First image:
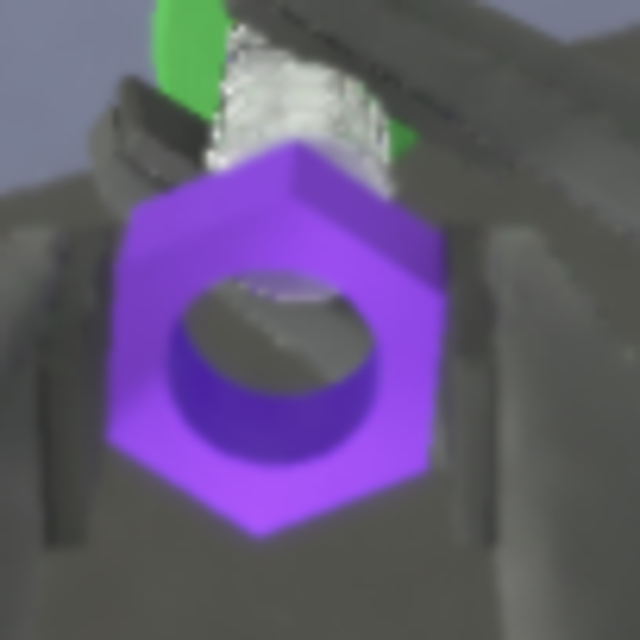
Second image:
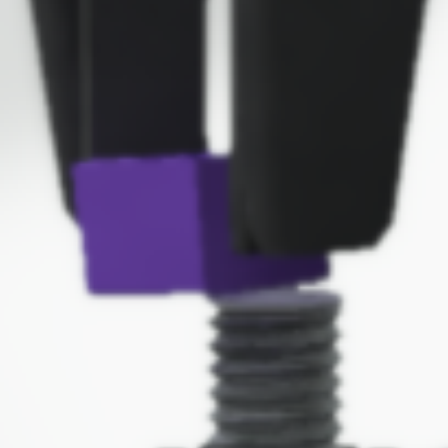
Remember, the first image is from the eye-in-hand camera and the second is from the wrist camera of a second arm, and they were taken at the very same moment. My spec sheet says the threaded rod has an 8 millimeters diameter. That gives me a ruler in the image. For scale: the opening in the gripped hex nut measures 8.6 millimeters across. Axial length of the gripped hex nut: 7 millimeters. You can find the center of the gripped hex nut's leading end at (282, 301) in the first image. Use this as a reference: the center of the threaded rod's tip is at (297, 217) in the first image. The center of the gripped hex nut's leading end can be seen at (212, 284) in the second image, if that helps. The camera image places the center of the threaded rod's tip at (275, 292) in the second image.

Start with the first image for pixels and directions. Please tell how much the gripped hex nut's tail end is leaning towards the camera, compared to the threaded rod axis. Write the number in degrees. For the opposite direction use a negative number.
-3.0

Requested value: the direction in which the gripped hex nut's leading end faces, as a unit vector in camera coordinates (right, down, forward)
[0.03, -0.36, 0.93]

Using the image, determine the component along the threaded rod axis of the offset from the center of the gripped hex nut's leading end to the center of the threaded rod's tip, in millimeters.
0.5 mm

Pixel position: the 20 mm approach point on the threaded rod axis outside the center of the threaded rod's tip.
(289, 398)

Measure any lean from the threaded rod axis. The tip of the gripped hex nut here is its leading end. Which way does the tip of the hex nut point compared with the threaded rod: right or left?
Right

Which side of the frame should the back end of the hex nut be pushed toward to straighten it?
Right

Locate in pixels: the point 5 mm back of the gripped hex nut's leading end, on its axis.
(275, 350)

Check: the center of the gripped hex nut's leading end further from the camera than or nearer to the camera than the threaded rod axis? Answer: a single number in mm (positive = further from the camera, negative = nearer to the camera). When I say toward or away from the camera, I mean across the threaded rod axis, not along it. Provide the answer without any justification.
3.6

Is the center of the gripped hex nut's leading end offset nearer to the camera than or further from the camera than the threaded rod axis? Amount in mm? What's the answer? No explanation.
further, 3.6 mm

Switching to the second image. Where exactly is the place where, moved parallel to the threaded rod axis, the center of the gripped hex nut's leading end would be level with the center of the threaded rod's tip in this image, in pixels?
(213, 295)

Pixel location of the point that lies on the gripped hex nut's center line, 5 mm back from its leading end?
(205, 189)

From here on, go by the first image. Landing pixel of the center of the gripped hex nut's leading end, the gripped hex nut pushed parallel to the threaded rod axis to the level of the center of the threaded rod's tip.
(283, 297)

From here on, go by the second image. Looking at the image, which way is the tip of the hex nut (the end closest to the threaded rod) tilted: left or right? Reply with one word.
right

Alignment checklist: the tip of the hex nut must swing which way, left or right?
left

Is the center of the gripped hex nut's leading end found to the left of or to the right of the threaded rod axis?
left
